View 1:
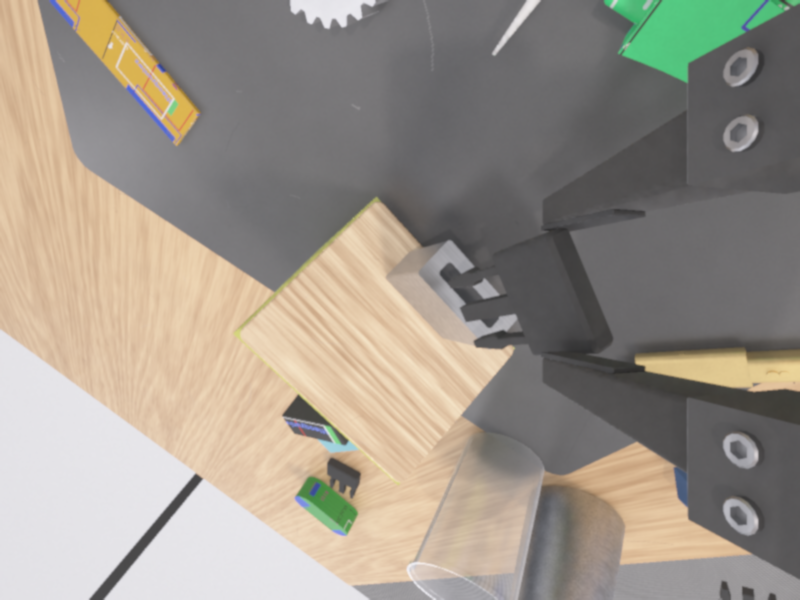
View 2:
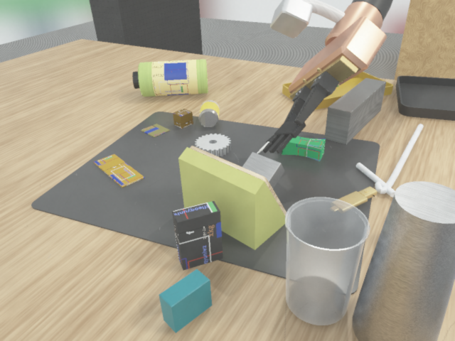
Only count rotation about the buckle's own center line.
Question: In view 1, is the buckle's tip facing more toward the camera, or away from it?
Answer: Away

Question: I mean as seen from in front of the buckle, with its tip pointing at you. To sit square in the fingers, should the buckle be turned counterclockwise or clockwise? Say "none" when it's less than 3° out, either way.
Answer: Counterclockwise

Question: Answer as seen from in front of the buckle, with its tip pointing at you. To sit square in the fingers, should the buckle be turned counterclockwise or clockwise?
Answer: Counterclockwise

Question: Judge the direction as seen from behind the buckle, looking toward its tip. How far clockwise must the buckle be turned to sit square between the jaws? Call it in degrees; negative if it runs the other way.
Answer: 22
